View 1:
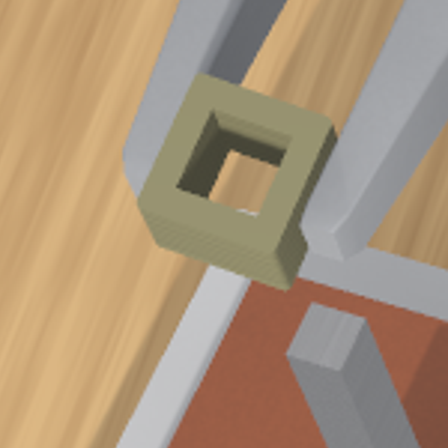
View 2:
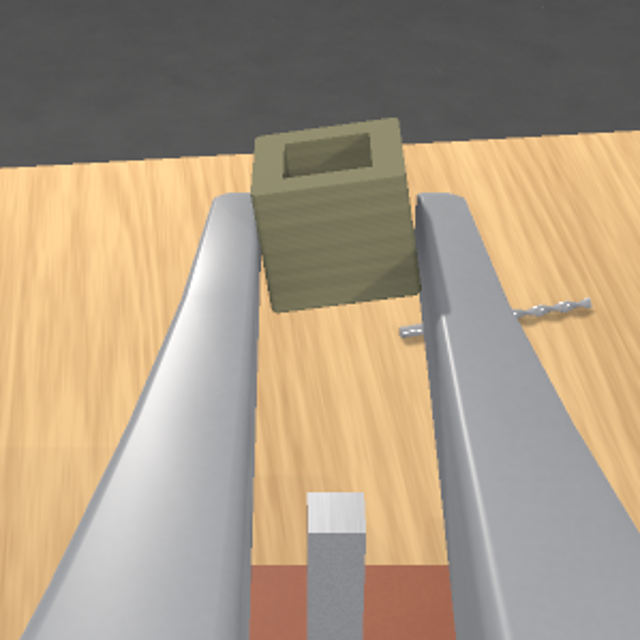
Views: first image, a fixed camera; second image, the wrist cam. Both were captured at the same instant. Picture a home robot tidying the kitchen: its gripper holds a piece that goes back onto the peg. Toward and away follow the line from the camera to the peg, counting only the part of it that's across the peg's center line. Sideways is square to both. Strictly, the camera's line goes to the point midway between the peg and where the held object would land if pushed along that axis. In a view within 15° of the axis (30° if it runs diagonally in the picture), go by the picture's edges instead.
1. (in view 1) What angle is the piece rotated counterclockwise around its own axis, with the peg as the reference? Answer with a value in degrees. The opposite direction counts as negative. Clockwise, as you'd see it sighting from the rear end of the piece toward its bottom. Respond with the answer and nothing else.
0
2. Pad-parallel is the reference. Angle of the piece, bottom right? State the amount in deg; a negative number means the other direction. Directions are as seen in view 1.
-9
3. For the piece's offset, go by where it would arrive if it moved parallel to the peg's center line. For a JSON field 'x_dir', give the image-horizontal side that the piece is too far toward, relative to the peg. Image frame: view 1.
left
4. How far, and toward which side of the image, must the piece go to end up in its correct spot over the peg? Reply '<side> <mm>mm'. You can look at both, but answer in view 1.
right 1.4mm
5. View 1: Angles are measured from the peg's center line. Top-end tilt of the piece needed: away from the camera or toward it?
The top end needs tilting 12° away from the camera.
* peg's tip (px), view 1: (325, 336)
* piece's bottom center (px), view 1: (251, 202)
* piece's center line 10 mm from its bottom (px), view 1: (238, 171)
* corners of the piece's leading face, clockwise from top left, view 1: (214, 113), (348, 160), (289, 293), (153, 245)
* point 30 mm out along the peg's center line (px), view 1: (266, 199)
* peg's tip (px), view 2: (336, 512)
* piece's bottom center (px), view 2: (345, 270)
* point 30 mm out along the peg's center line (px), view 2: (341, 294)
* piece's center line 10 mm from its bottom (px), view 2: (331, 180)
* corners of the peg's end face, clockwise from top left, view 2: (307, 491), (363, 491), (366, 533), (307, 533)
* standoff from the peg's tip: 31.9 mm
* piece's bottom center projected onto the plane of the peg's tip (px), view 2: (340, 502)
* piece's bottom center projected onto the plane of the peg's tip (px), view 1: (315, 347)
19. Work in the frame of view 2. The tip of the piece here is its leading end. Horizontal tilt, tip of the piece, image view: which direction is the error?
Right
